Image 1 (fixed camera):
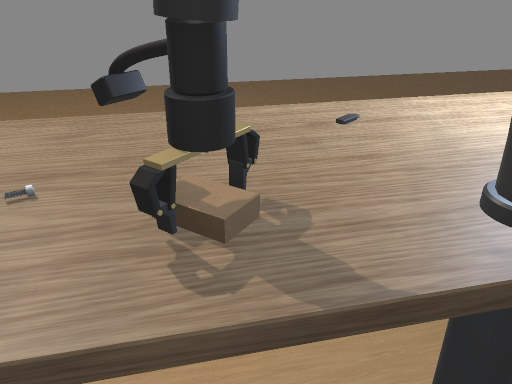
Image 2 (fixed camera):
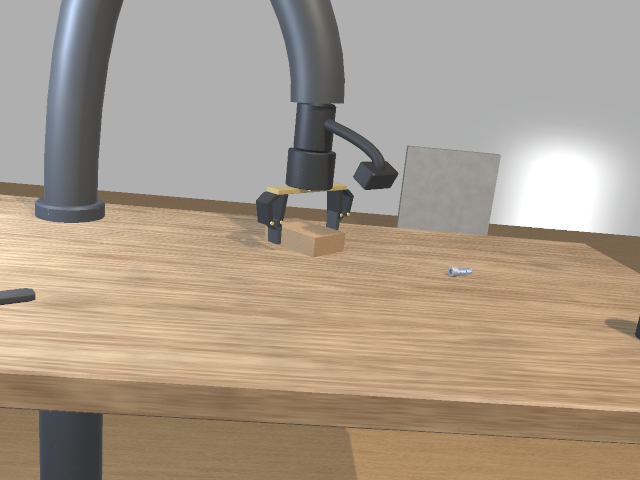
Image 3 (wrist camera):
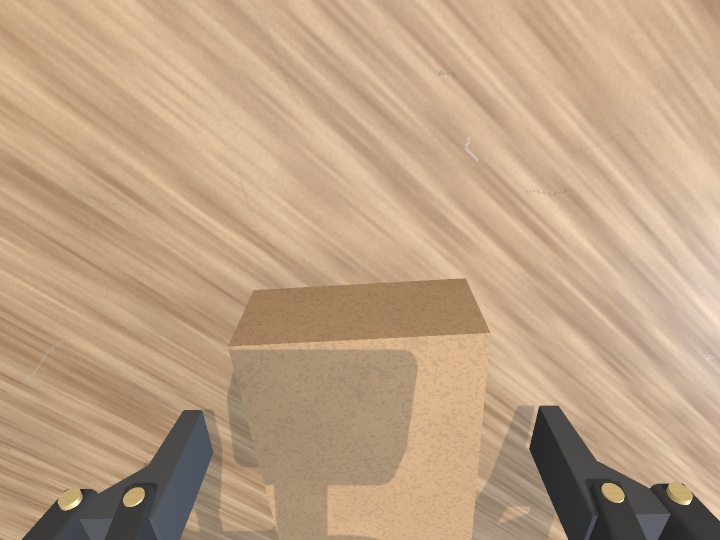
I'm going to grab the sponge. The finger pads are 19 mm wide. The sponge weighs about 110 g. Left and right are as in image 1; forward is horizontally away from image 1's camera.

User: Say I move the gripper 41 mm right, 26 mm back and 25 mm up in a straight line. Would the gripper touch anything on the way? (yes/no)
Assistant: no
